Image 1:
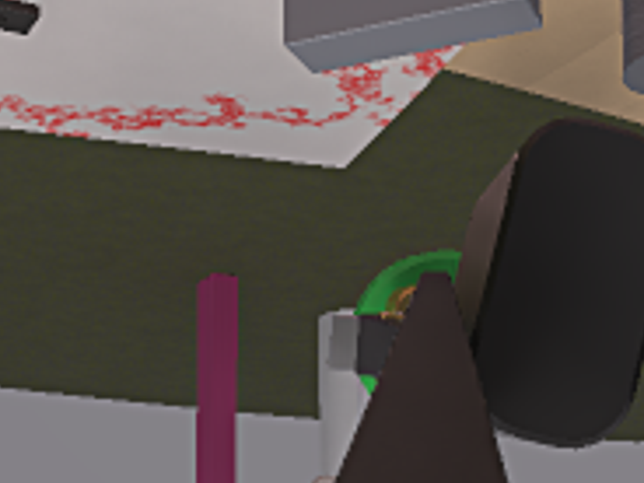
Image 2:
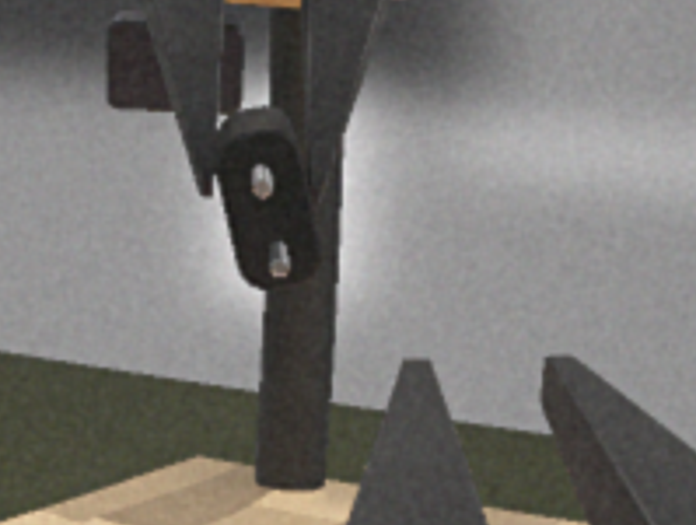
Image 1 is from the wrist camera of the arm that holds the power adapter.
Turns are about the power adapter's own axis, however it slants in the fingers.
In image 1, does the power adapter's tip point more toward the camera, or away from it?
away

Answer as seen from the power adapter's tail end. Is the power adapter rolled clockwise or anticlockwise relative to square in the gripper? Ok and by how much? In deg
clockwise, 16°

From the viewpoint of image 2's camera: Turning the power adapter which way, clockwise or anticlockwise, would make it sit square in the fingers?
clockwise
